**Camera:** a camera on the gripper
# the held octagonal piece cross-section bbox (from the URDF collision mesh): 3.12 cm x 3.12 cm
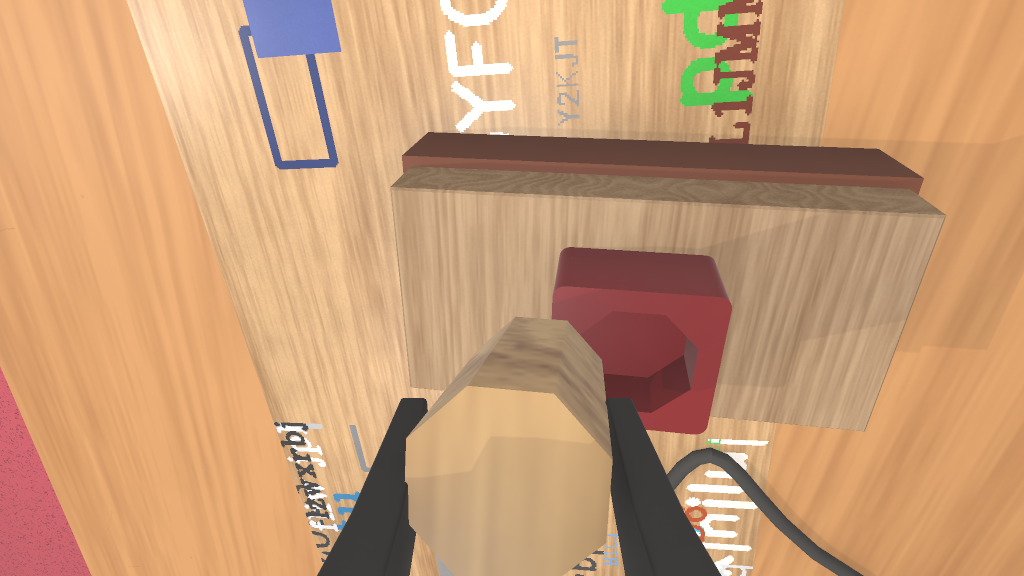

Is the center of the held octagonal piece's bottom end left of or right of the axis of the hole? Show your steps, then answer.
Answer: Tip at (537, 379), hole at (632, 364)
Gap along the axis ≈ 11.4 mm
Pushed straight in, it lands at (542, 353)
Its miss has a component of 91.3 px left
Scale that way ≈ 3.78 px/mm
Offset = 91.3 / 3.78 = 24.2 mm
So: Left
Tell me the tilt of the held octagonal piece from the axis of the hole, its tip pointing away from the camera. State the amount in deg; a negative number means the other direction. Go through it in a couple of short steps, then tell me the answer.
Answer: If it were straight, the held octagonal piece would be seen about 38° from end-on
It's seen about 17° from end-on
Its back end leans 38 - 17 = 21° closer to the camera, so its tip points farther from the camera
So: 21
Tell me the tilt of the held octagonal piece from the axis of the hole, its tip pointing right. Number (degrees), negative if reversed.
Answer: -1
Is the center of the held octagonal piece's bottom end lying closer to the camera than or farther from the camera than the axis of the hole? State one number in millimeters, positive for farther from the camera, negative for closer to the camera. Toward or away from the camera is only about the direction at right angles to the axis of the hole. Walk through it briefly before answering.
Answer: Tip at (537, 379), hole at (632, 364)
Gap along the axis ≈ 11.4 mm
Pushed straight in, it lands at (542, 353)
Its miss has a component of 4.2 px closer to the camera
Scale that way ≈ 3.07 px/mm
Offset = 4.2 / 3.07 = 1.4 mm
So: -1.4
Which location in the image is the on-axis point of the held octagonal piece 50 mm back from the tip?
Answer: (512, 463)
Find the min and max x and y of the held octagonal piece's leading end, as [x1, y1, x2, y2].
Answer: [476, 317, 601, 440]
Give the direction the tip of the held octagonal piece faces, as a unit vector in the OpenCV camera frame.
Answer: [0.13, -0.11, 0.99]
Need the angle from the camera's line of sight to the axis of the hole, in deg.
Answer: 36 degrees
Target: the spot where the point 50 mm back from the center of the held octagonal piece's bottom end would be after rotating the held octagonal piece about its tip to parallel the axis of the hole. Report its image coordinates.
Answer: (507, 552)
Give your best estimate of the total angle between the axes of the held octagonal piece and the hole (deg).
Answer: 21 degrees
